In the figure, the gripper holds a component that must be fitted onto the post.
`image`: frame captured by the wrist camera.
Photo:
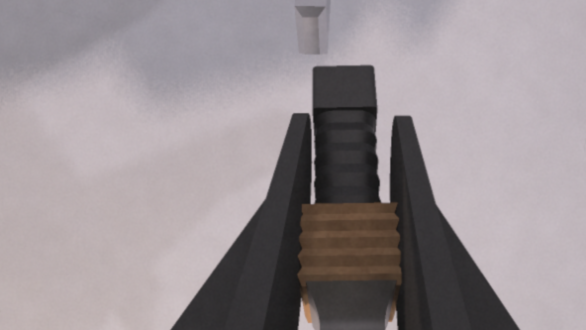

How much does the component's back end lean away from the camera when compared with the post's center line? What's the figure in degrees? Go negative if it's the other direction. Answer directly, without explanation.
0
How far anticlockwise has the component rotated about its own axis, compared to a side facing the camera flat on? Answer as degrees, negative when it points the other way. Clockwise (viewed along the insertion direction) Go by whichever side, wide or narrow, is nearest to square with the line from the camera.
-1
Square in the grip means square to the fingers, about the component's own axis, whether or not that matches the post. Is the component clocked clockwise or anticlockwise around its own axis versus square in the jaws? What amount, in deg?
0°
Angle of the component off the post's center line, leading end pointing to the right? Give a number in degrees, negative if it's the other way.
-3
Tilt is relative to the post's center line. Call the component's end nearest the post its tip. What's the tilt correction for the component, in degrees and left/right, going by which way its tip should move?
3° right
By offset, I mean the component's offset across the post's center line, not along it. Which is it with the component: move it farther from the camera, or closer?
Move it closer to the camera, 7.9 mm.
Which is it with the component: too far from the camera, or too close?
Too far from the camera, 7.9 mm.
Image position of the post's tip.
[311, 36]
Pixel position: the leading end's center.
[343, 94]
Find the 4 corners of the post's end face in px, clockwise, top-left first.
[302, 17], [317, 17], [319, 54], [305, 54]
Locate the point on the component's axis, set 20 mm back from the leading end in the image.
[346, 194]
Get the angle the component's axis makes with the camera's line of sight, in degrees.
55
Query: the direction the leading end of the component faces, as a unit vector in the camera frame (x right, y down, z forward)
[0.00, -0.76, 0.65]
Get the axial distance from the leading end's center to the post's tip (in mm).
7.1
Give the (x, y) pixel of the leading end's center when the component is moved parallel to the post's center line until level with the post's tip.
[344, 65]
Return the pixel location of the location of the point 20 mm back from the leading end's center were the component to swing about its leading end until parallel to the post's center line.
[340, 193]
